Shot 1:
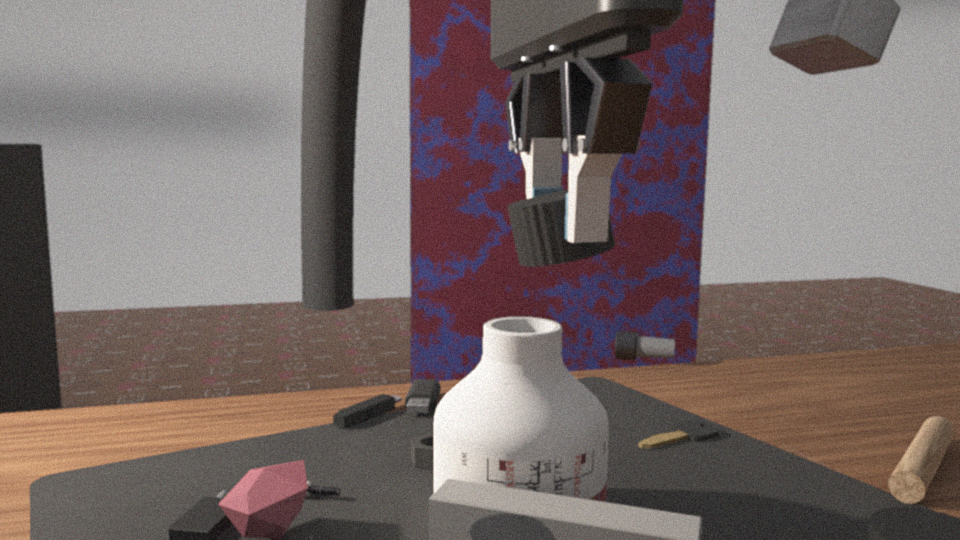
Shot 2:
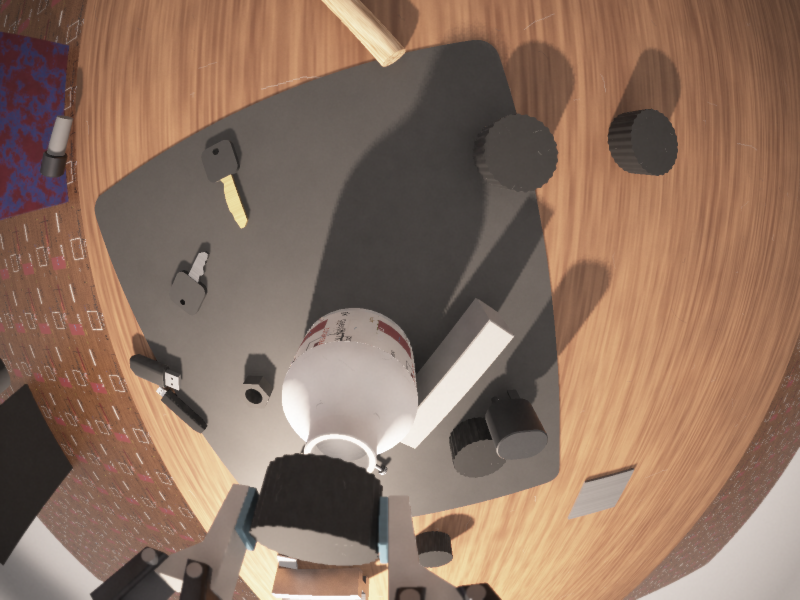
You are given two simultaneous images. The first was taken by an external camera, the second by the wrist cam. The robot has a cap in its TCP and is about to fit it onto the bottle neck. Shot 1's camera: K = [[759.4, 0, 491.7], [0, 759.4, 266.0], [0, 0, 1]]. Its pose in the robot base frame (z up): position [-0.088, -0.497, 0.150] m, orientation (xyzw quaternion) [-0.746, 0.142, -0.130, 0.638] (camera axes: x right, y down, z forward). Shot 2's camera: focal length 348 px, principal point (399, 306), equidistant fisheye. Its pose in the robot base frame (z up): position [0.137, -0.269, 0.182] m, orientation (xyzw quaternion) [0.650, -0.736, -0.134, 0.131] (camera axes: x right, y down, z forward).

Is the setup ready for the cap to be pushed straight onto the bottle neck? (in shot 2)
No. Tilt the cap's rear end 13° towards the camera, pivoting on its leading end. Shift the cap 4.0 mm right and 17.1 mm away from the camera. Then slide it straight on.
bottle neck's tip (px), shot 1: (522, 325)
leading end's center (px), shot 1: (567, 254)
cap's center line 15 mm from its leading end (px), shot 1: (559, 216)
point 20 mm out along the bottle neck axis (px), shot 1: (523, 274)
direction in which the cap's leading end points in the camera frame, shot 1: [0.21, 0.97, 0.16]
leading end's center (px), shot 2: (324, 483)
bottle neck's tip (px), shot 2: (339, 459)
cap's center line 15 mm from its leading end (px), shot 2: (317, 525)
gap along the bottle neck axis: 27.6 mm
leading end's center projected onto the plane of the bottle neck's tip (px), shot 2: (334, 428)
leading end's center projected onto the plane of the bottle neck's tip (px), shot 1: (565, 323)
